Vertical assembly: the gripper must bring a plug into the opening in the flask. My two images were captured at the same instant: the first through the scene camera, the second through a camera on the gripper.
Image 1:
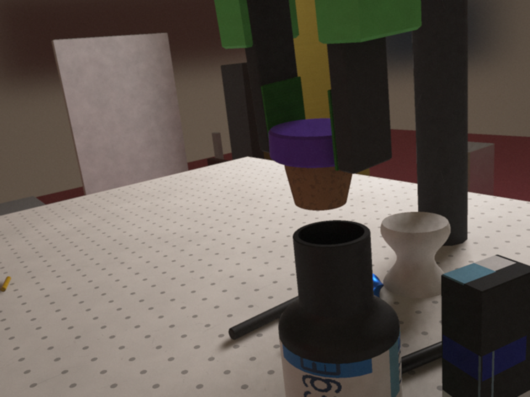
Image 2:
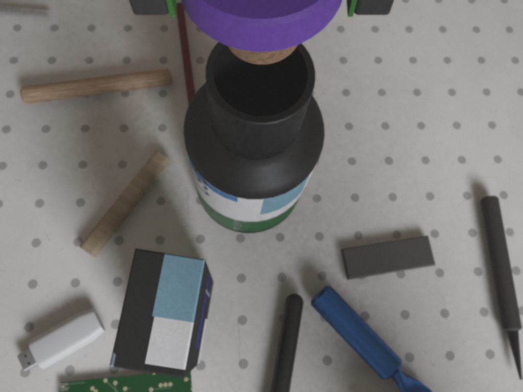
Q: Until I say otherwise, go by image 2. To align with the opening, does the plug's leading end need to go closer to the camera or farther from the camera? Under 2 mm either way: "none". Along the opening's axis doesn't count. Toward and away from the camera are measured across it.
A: closer
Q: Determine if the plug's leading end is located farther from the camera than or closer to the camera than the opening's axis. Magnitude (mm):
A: farther, 4.7 mm
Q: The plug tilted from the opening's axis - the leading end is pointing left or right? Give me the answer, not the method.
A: right
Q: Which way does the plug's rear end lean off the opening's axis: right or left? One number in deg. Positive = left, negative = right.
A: 3.7
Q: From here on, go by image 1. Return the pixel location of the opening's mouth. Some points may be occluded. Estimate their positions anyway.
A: (331, 232)
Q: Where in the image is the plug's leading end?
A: (320, 201)
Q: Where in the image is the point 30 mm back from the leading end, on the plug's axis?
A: (317, 128)
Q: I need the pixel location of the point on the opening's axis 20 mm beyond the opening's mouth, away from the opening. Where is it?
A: (327, 186)
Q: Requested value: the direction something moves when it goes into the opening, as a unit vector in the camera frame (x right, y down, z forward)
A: [0.11, 0.96, 0.27]
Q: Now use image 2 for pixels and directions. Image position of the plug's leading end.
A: (262, 29)
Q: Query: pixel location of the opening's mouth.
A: (260, 72)
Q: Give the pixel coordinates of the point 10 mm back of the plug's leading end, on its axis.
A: (262, 5)
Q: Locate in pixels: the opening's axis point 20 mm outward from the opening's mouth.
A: (265, 33)
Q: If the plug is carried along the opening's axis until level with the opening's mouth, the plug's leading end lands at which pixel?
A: (259, 58)
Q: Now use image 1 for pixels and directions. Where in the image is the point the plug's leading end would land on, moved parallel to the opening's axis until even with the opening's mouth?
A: (323, 235)
